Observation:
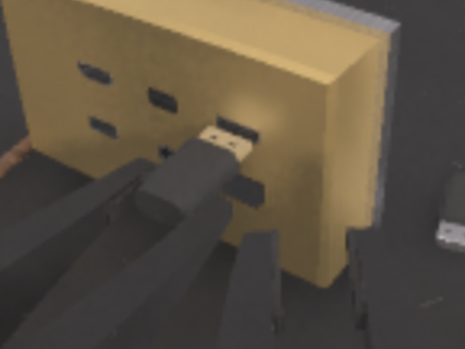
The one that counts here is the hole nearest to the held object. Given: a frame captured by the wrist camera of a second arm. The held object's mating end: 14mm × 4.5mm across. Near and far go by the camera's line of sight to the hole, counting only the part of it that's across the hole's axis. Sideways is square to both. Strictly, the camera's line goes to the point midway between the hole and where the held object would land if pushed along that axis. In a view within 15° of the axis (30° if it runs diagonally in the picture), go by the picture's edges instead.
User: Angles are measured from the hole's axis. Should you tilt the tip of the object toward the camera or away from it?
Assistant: toward

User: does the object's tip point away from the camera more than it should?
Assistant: yes
